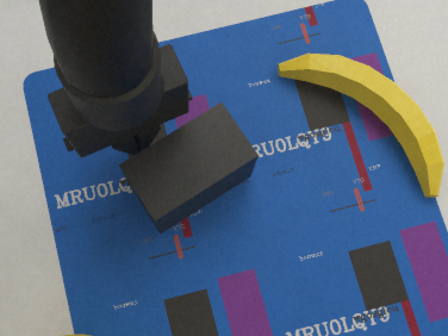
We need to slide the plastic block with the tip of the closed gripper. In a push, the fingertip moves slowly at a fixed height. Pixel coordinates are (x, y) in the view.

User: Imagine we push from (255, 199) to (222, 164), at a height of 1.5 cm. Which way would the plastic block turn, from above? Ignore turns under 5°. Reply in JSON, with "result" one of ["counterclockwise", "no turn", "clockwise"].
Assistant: {"result": "counterclockwise"}
